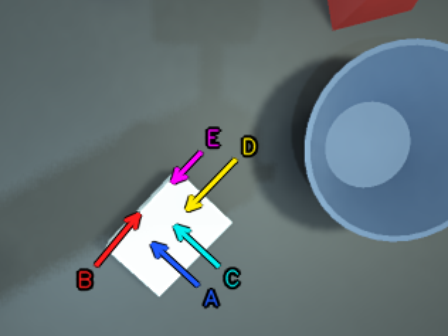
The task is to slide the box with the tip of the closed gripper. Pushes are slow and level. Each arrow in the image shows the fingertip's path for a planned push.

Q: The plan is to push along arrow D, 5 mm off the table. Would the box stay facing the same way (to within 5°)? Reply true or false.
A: true
